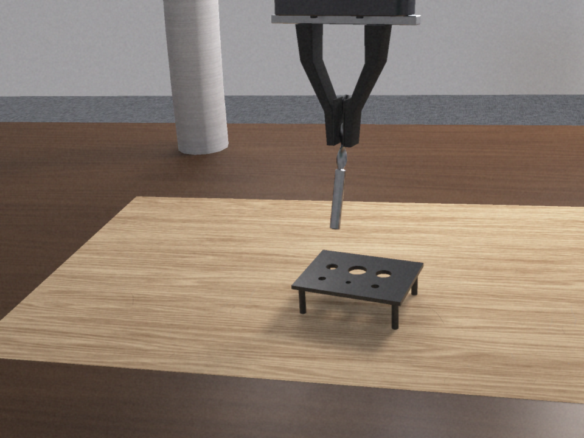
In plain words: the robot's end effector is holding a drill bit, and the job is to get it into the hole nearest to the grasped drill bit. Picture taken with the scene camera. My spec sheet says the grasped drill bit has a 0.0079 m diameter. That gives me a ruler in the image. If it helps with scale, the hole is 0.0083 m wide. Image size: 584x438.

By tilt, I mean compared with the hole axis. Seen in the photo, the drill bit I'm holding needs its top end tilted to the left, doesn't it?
Yes
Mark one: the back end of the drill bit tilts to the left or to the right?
right
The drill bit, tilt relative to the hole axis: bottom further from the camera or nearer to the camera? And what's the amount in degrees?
Nearer, 20°
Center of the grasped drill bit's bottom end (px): (334, 229)
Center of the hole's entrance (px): (331, 266)
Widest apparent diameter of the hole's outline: 11 px
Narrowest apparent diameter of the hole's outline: 5 px
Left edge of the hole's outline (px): (326, 266)
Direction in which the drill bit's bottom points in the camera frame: [-0.10, 0.99, 0.05]
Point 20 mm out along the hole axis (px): (330, 242)
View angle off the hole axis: 63°
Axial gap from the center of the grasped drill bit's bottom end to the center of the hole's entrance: 32.0 mm
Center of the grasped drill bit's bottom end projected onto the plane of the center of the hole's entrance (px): (336, 268)
